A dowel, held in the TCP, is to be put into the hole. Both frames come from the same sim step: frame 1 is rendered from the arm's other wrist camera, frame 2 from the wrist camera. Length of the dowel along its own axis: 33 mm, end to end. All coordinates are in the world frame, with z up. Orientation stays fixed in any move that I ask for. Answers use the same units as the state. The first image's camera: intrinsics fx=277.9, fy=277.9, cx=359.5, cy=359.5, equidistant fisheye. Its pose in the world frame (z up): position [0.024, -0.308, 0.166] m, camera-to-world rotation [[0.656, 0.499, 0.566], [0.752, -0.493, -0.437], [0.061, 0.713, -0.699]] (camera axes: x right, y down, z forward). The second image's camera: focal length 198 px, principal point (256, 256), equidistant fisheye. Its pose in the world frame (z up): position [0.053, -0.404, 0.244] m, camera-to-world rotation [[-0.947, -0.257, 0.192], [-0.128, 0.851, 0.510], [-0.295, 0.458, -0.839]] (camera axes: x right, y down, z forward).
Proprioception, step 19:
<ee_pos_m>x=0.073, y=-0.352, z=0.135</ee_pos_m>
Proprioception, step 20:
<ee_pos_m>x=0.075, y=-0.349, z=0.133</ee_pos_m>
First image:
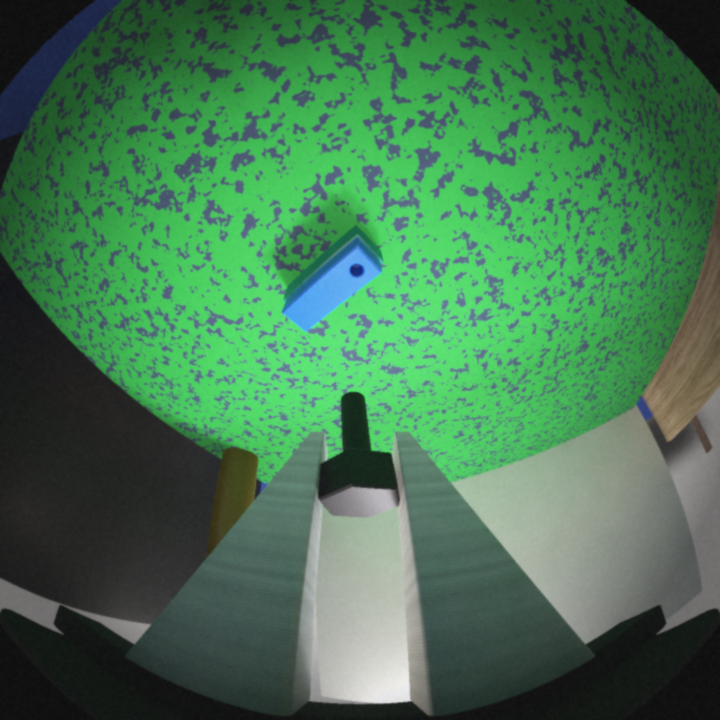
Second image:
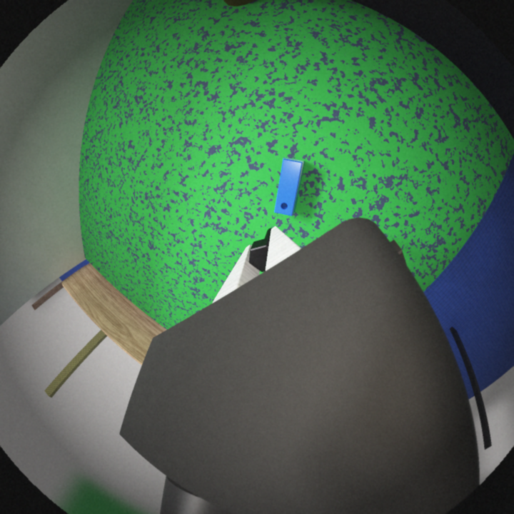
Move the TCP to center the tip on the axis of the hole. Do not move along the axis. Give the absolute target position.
x=0.074, y=-0.346, z=0.133
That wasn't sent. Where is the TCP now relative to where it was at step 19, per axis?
x=0.002, y=0.003, z=-0.002
